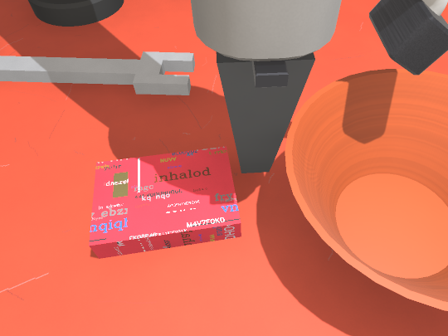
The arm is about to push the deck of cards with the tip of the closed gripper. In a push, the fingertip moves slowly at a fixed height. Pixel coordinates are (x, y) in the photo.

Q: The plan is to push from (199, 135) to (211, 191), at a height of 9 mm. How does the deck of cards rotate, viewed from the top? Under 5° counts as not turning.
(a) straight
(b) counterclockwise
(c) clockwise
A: c
